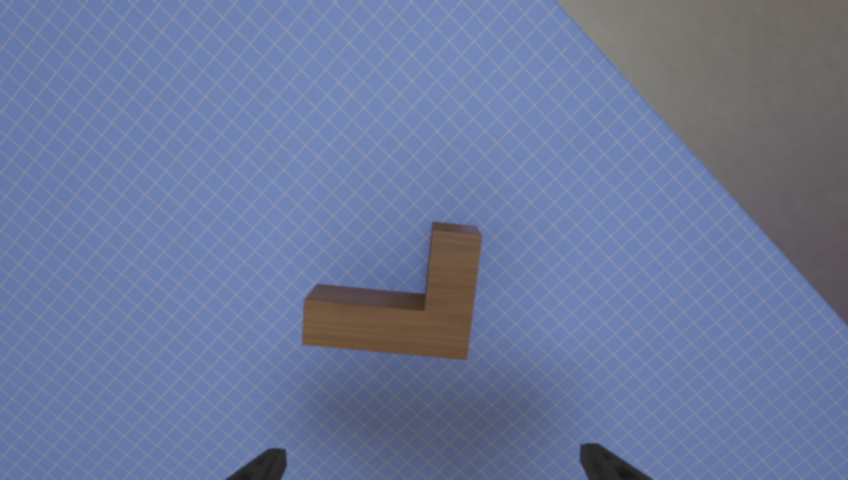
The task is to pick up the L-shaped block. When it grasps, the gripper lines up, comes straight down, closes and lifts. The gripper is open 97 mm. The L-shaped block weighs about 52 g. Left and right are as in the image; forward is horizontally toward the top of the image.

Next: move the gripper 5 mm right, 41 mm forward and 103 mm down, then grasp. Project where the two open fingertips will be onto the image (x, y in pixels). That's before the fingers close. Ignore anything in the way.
[349, 262] and [531, 258]

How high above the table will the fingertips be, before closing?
9 mm

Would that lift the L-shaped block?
Yes.
